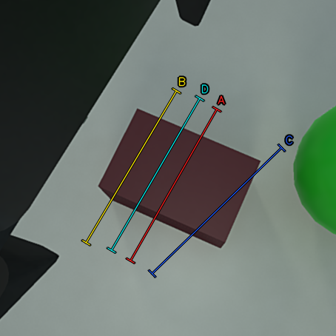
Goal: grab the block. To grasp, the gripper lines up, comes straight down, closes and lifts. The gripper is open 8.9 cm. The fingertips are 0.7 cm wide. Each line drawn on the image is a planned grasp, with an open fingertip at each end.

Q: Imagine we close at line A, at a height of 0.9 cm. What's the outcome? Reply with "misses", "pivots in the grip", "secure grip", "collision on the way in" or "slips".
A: secure grip
